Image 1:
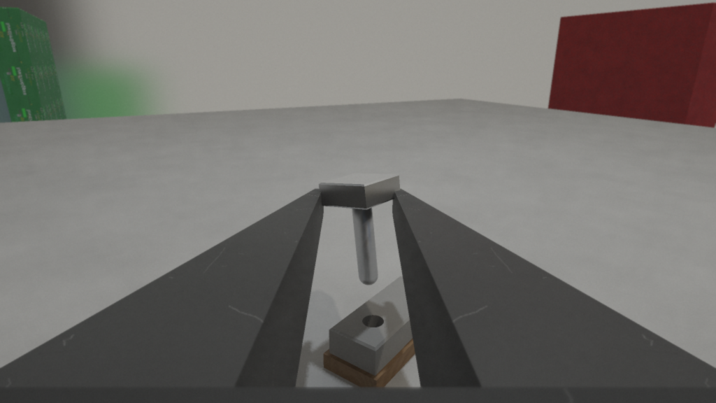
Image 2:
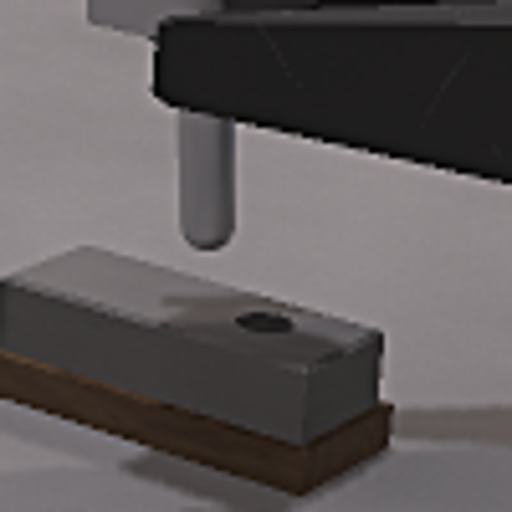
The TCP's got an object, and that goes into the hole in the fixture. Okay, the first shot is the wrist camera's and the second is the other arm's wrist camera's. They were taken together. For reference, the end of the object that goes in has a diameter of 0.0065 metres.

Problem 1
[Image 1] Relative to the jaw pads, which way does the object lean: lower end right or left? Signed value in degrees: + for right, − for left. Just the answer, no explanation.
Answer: 5

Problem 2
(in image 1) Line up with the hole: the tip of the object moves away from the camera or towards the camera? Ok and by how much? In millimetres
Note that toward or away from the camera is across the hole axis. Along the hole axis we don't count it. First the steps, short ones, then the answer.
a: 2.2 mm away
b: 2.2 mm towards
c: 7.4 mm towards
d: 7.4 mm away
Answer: Image 1: lower end at [369, 284], hole at [373, 321]
Image 2: lower end at [208, 248], hole at [265, 323]
Let g be the gap along the axis, d the offset away from image 1's camera, and s the offset to the right in image 1
s ≈ -1.4 mm
In image 1 it looks 11.7 mm out along the axis: 0.83 g + 0.56 d = 11.7
In image 2 it looks -7.3 mm across the axis (right is positive): -1.0 d - 0.08 s = -7.3
Solving: g = 9.1 mm, d = 7.4 mm
=> c

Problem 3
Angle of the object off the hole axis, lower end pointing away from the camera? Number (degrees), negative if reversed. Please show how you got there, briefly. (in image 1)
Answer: If it were straight, the object would be seen about 61° from end-on
It's seen about 67° from end-on
Its tail end leans 67 - 61 = 6° away from the camera, so its lower end points towards the camera
=> -6

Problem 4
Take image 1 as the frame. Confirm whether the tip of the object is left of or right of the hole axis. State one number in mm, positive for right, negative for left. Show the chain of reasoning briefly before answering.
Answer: Lower end at [369, 284], hole at [373, 321]
Gap along the axis ≈ 9.1 mm
Pushed straight in, it lands at [368, 308]
Its miss has a component of 4.3 px left
Scale that way ≈ 3.03 px/mm
Offset = 4.3 / 3.03 = 1.4 mm
=> -1.4

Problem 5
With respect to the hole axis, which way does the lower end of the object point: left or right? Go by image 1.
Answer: right
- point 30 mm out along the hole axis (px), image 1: [374, 234]
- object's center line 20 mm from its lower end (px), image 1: [363, 226]
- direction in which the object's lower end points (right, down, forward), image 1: [0.09, 0.97, 0.21]
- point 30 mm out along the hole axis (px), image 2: [290, 74]
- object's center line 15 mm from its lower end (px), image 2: [205, 126]
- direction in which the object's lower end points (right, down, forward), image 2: [0.03, 0.90, 0.43]
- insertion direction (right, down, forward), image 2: [-0.08, 0.94, 0.34]
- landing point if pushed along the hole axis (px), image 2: [202, 323]

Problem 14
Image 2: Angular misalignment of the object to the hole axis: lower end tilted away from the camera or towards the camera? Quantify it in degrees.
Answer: 6° away

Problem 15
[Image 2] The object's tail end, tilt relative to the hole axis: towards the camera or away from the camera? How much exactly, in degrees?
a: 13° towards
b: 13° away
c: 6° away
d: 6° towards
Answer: d
